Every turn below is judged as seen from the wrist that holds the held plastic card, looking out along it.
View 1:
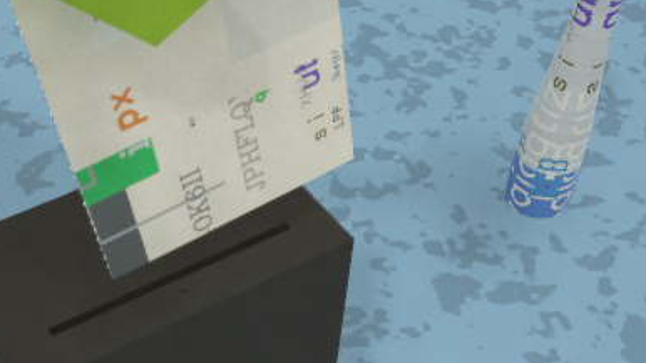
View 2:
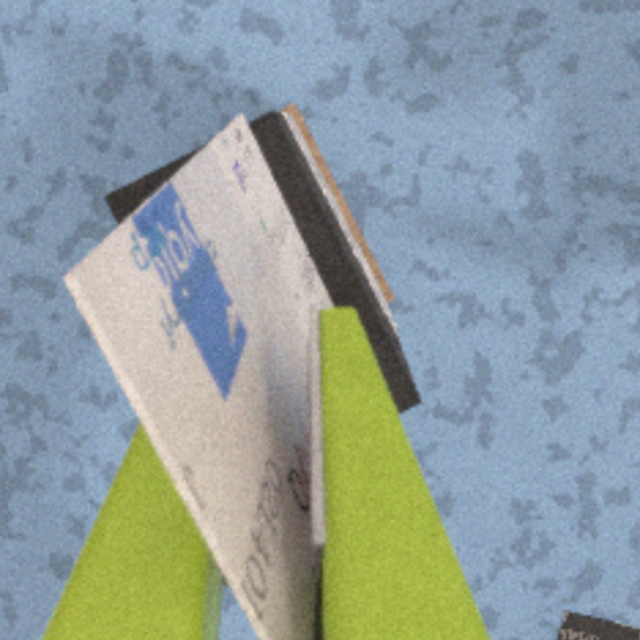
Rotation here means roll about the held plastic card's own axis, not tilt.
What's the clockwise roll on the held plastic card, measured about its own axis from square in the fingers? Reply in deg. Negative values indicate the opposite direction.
-24
